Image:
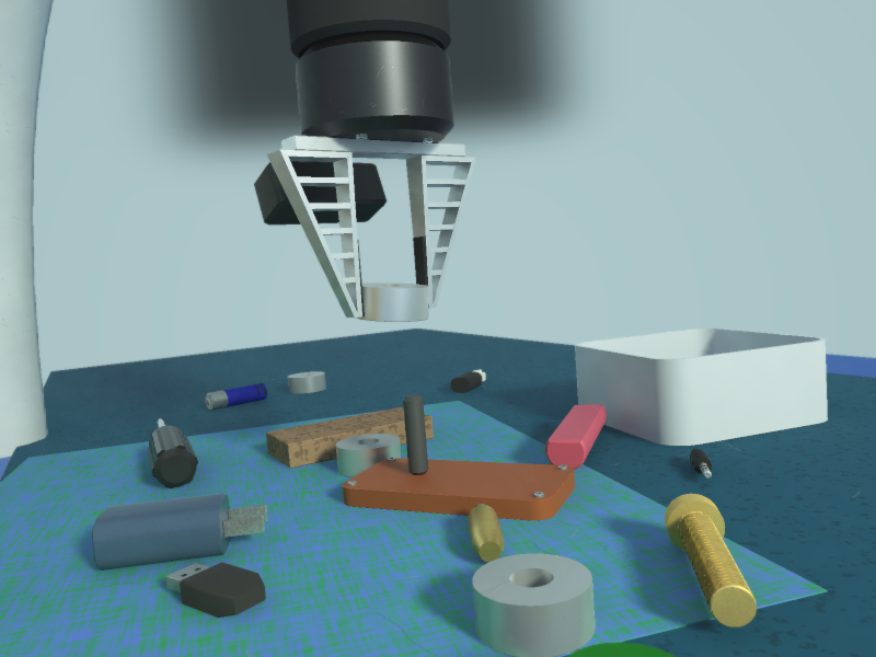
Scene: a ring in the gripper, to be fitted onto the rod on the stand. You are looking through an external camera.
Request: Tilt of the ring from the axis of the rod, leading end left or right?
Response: Left
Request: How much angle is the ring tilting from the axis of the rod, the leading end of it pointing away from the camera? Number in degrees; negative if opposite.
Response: +3
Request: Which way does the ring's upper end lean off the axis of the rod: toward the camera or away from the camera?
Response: Toward
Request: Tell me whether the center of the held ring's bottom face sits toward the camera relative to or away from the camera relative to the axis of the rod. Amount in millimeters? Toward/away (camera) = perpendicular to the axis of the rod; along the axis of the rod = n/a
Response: Can't tell exactly from this view: probably between 11.0 mm toward and 1.0 mm away. A closer look or another angle would help.
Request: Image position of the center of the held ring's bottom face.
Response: [391, 317]
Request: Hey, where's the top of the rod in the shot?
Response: [412, 395]
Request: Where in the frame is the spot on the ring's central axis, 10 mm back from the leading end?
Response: [391, 295]
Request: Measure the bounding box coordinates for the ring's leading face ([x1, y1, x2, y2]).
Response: [354, 313, 428, 322]
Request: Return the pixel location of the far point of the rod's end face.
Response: [412, 394]
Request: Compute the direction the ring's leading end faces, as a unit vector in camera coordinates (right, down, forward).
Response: [-0.03, 0.99, 0.13]
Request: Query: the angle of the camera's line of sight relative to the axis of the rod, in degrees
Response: 80°
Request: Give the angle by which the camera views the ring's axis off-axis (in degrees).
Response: 83°
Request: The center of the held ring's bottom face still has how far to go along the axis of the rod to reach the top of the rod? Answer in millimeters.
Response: 37.0 mm
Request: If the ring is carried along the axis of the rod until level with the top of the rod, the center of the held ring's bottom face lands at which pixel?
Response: [398, 398]
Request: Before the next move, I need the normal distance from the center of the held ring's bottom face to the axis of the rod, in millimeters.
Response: 8.2 mm
